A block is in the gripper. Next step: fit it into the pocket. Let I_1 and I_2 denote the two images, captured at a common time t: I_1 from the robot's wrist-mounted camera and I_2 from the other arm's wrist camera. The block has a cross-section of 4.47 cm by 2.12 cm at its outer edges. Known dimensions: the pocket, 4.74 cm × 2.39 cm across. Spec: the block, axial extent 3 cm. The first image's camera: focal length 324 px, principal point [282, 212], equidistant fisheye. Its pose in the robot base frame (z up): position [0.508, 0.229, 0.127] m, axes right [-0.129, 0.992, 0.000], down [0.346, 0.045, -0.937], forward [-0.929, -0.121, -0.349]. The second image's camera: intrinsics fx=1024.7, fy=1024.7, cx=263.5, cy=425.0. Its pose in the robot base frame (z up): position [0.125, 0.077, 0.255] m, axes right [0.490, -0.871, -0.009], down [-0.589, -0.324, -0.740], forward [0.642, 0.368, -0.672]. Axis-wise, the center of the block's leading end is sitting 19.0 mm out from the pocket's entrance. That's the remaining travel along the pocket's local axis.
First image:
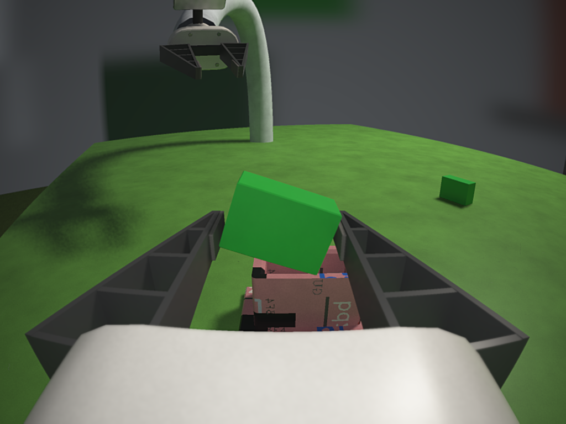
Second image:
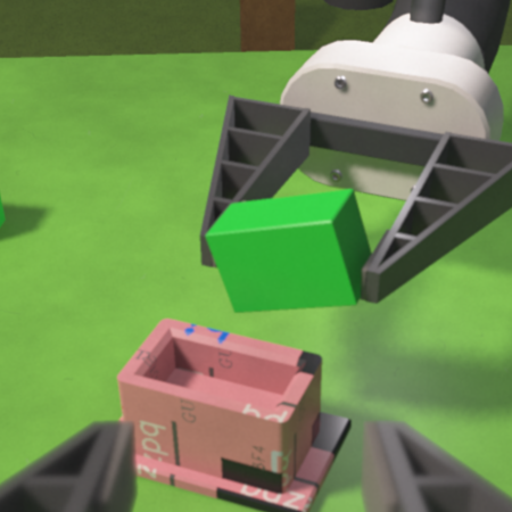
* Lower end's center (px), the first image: [269, 251]
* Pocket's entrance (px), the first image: [308, 260]
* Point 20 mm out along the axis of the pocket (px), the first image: [309, 227]
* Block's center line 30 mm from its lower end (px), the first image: [290, 192]
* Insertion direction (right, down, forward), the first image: [0.00, 0.94, 0.35]
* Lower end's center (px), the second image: [305, 292]
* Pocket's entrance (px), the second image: [220, 367]
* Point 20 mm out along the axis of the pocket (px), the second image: [218, 319]
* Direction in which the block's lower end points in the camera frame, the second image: [0.30, 0.78, 0.55]
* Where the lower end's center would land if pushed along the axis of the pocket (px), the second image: [304, 338]
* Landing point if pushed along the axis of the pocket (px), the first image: [269, 285]

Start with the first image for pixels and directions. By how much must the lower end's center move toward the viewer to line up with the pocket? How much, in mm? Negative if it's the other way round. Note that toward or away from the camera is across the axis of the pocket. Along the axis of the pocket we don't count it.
-25.7

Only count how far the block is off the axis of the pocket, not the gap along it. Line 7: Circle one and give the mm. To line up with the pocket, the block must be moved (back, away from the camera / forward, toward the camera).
Back, away from the camera, 25.7 mm

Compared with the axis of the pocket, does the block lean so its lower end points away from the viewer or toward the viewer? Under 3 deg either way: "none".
none

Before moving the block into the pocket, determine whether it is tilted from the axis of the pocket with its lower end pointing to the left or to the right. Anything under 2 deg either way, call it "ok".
Left

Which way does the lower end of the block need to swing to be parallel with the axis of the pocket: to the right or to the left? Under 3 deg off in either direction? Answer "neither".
Right
